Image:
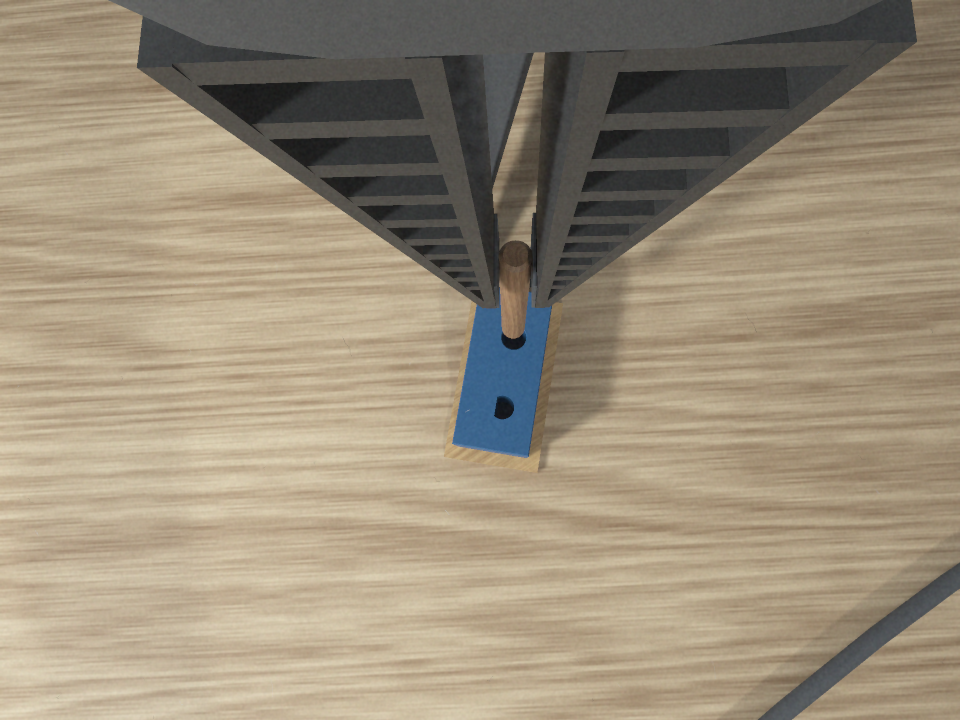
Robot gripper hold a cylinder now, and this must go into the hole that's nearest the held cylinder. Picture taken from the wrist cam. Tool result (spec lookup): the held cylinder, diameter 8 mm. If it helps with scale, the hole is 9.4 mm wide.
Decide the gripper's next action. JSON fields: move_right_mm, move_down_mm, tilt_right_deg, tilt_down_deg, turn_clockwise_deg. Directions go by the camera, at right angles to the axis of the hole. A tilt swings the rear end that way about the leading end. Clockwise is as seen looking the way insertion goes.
{"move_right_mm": 0.3, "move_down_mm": -0.3, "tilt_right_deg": 0, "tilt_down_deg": 0, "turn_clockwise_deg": 0}
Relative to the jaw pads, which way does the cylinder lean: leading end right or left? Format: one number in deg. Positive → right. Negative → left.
-0.8
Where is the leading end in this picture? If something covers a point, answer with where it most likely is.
(513, 327)
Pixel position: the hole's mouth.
(513, 337)
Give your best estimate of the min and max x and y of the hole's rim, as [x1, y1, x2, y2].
[501, 325, 526, 349]
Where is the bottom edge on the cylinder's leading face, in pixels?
(513, 336)
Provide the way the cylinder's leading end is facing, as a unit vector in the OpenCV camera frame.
[0.04, 0.18, 0.98]
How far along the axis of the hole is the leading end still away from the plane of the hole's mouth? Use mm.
Hard to tell when looking along the axis: probably 5 to 30 mm. A side view would help.
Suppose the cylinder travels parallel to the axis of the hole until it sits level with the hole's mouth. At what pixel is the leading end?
(513, 338)
